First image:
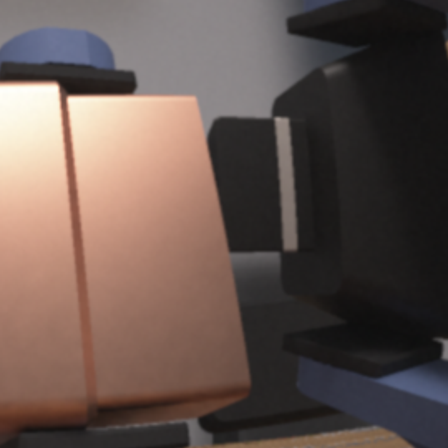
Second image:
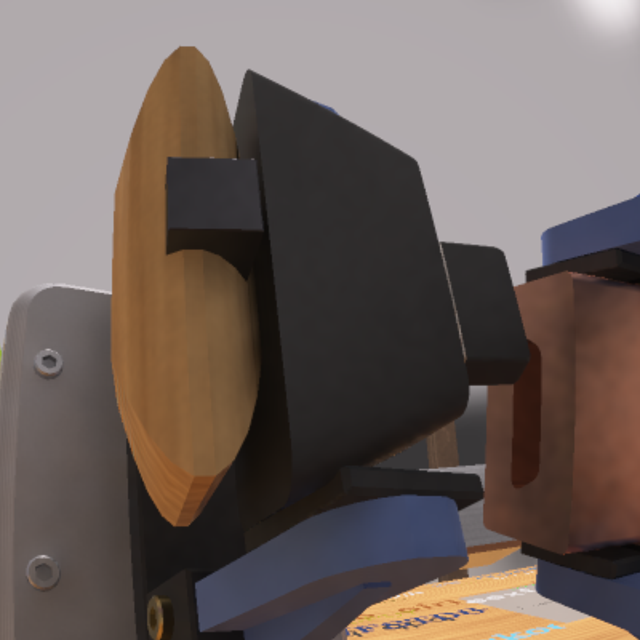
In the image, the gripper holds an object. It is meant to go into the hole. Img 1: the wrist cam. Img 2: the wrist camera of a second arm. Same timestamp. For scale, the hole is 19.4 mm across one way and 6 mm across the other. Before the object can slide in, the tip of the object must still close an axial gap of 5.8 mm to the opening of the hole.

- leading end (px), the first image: (213, 185)
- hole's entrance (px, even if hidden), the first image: (196, 262)
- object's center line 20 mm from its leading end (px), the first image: (349, 186)
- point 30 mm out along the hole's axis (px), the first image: (414, 245)
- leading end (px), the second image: (509, 308)
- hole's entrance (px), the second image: (526, 412)
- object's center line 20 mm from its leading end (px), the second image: (344, 302)
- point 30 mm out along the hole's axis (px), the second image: (290, 408)
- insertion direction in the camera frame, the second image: [0.98, 0.01, 0.21]
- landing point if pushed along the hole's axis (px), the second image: (548, 313)
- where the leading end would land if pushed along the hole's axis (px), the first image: (169, 186)

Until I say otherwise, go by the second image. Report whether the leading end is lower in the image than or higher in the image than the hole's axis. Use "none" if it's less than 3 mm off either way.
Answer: higher

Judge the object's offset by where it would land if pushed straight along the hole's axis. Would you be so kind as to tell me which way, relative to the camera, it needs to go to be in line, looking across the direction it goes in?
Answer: Away from the camera

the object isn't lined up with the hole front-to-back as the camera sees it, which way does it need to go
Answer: back, away from the camera

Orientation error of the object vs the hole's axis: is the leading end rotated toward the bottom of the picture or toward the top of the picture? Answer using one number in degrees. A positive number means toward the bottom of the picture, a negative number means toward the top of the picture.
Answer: -2

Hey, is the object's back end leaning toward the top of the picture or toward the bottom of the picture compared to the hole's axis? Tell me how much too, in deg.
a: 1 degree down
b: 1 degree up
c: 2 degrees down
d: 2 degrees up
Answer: c

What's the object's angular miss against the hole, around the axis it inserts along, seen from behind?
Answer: 17 degrees counterclockwise

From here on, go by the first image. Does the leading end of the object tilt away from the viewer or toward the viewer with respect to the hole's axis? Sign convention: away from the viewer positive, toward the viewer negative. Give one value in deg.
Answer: 1

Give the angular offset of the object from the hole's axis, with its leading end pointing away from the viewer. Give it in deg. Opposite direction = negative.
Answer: 1

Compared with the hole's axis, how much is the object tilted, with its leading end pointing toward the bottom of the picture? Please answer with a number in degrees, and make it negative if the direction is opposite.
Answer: -2

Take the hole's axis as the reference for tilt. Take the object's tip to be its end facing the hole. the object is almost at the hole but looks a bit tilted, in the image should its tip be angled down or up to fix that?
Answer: its tip should be angled down.

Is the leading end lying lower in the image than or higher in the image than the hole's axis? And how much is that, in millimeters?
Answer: higher, 9 mm

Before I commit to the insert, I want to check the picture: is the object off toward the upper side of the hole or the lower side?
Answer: It's off toward the upper side in the picture.
